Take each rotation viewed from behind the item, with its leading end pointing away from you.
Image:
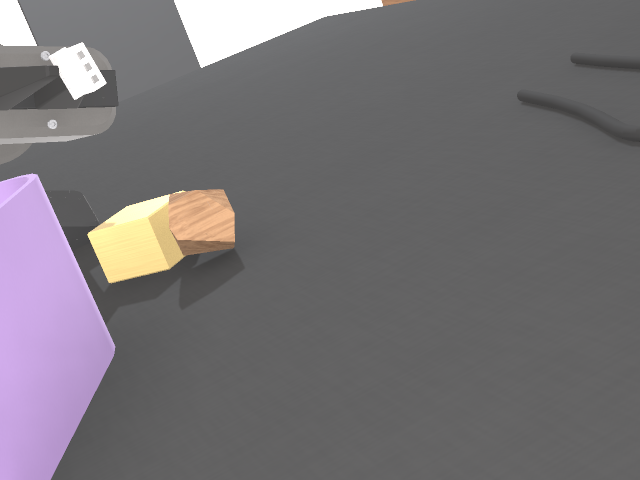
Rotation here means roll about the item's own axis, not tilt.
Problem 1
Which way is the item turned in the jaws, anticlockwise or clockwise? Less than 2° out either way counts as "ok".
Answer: Clockwise
